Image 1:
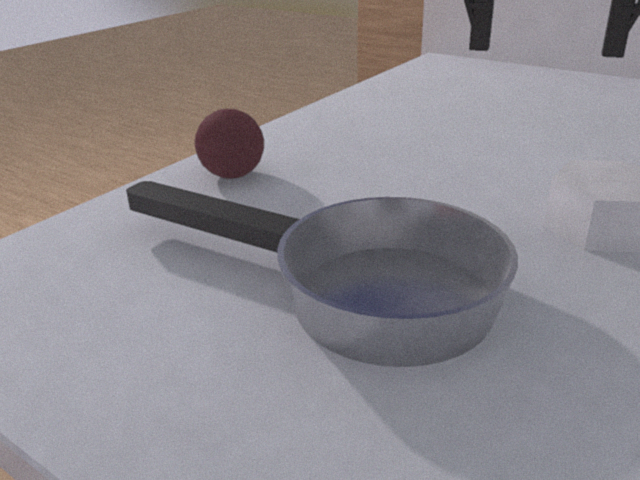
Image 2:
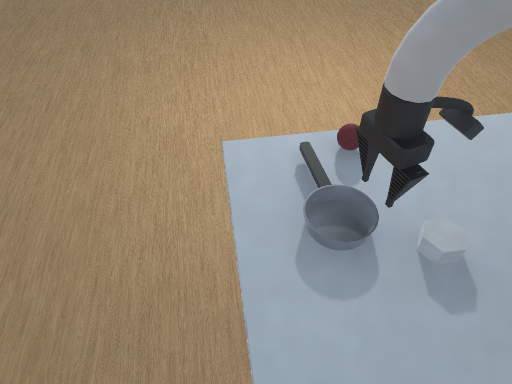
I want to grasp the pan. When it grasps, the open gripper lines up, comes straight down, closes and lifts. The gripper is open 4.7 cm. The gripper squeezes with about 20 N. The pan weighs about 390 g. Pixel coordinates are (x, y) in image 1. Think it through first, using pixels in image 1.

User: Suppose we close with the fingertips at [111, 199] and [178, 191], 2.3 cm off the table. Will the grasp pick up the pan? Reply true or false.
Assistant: Way in: clear.
The fingers overlap it by 0.9 cm from their tips.
They only catch its edge, so the first finger pushes it aside.
Answer: false
